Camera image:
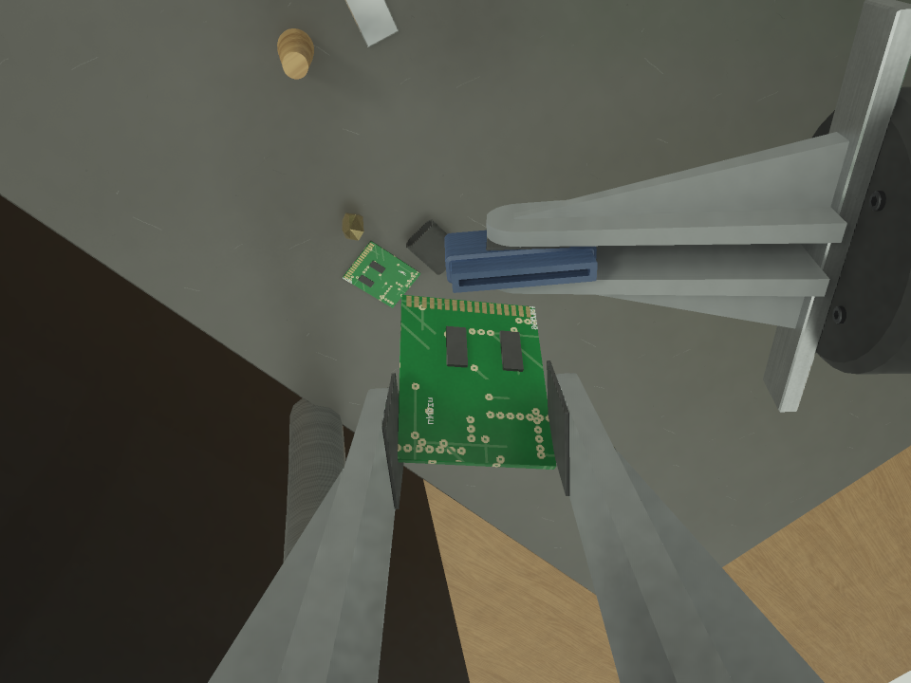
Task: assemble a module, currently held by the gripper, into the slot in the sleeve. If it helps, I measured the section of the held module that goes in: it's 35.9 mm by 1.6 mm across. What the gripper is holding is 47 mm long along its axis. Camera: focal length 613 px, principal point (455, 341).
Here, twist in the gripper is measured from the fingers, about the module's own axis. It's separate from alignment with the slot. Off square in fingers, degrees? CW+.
+13.9°
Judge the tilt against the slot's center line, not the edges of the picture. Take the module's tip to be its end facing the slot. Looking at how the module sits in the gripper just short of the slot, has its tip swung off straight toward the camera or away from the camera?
Its tip has swung 18.8° toward the camera.
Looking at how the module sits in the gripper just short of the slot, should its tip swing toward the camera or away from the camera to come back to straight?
Its tip should swing 18.8° away from the camera.
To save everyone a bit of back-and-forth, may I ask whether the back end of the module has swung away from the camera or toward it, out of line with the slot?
Away
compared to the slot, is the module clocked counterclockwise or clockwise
clockwise
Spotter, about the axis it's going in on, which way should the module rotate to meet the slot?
Counterclockwise
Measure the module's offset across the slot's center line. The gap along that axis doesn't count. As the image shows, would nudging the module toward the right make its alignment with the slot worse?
No
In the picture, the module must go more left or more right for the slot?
More right
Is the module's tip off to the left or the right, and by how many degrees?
The right, 3.2°
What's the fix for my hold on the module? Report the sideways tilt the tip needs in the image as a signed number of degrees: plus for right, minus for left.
-3.2°
